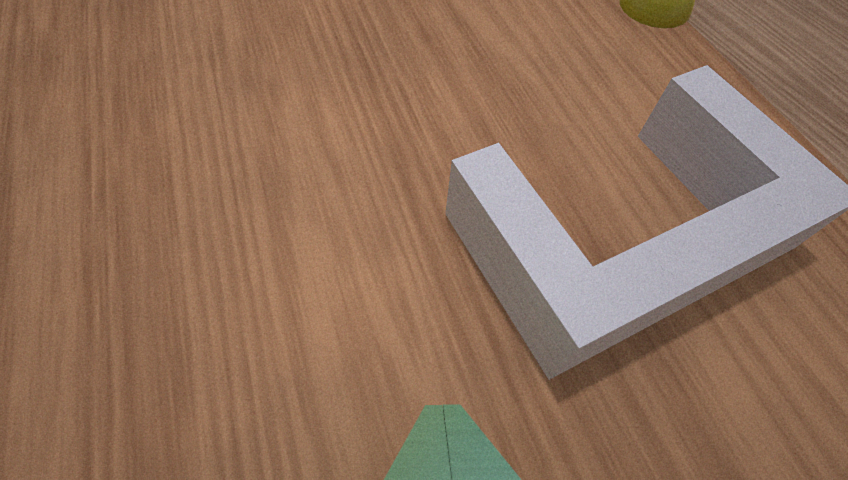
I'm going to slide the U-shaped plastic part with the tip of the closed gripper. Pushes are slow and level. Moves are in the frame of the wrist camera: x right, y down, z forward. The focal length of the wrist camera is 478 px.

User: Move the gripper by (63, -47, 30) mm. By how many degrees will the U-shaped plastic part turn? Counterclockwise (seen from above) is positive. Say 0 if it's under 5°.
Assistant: 0

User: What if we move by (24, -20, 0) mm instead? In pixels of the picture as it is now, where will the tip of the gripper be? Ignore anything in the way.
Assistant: (527, 355)

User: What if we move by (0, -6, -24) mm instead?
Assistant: (445, 437)
